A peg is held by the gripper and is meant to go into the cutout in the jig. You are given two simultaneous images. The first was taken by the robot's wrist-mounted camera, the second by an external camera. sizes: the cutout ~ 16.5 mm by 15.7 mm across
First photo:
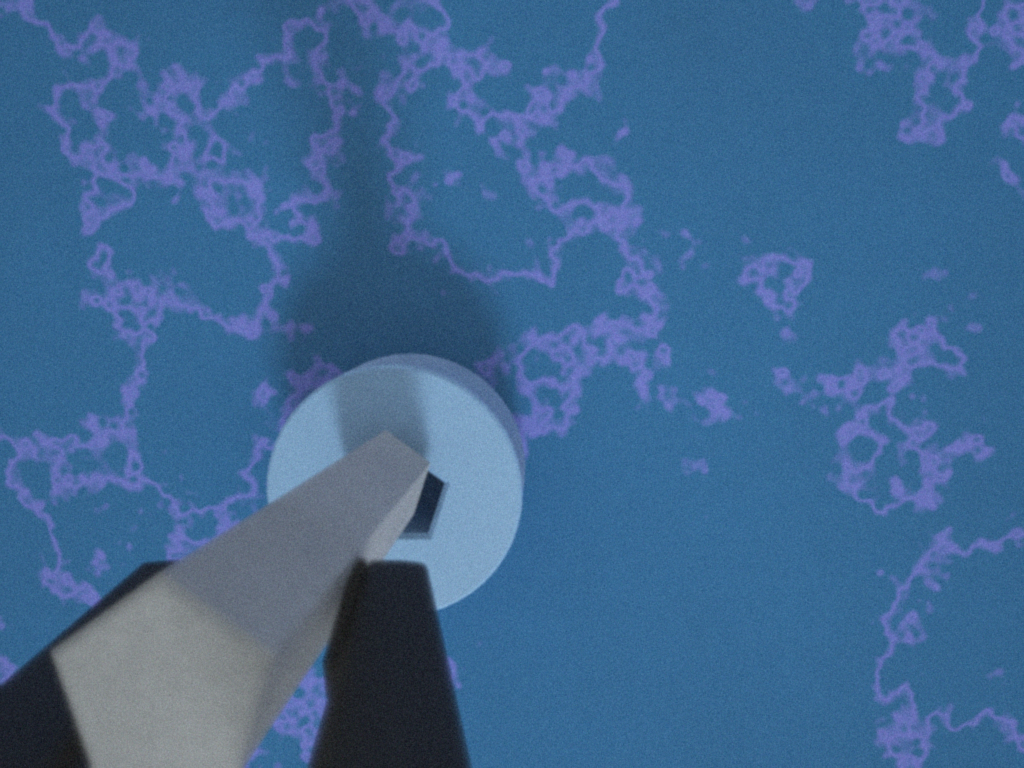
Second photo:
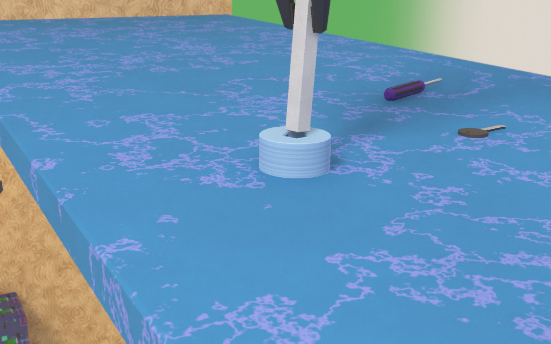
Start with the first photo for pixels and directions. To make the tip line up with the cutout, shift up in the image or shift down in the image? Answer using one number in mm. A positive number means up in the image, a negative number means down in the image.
-4
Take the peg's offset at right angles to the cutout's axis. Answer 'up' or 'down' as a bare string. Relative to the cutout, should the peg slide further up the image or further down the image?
down
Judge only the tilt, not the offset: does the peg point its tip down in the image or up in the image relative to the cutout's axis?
down
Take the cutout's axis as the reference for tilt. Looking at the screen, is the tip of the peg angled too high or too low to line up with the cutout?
Too low
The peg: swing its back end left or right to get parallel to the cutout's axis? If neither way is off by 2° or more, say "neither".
neither
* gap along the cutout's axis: 2 mm
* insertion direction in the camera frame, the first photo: [0.04, -0.12, 0.99]
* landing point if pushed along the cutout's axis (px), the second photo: (297, 132)
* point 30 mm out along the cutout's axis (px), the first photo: (367, 547)
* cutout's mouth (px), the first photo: (399, 497)
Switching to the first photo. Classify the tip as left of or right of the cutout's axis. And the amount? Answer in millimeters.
left, 2 mm
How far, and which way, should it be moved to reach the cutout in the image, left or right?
2 mm right
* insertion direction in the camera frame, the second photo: [-0.02, 0.96, 0.29]
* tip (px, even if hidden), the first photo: (386, 476)
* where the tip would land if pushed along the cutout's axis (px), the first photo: (388, 473)
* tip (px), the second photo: (297, 130)
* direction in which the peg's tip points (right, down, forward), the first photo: [0.02, -0.05, 1.00]
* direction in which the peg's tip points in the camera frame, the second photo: [-0.07, 0.97, 0.25]
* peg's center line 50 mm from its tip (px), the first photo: (321, 537)
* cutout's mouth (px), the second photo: (296, 134)
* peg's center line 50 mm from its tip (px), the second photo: (303, 54)
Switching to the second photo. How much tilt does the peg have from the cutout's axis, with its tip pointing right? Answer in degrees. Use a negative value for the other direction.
-3.1
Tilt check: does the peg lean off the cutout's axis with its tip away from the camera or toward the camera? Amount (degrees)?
toward, 2.9°
